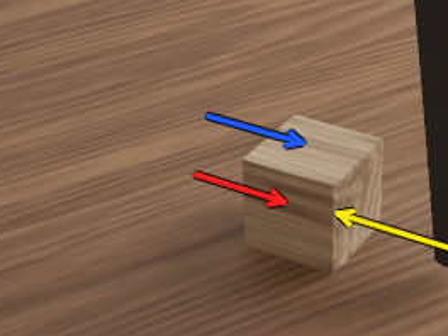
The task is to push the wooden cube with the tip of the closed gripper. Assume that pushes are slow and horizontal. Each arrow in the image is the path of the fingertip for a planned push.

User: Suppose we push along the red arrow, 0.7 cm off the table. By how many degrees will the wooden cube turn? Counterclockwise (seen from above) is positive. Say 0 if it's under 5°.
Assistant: 0
